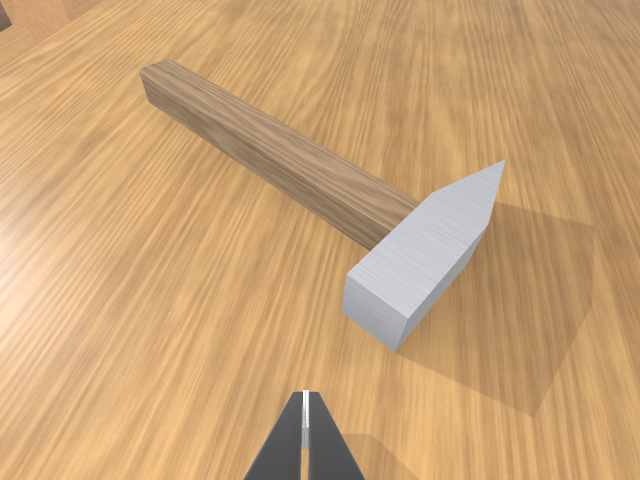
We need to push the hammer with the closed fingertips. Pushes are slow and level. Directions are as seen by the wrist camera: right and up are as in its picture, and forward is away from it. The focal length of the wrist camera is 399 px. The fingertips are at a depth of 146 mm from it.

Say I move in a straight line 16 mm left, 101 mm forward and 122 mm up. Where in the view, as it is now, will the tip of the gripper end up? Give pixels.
(285, 137)

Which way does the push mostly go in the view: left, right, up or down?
up

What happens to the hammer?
It slides, and turns clockwise by about 15° (seen from above).
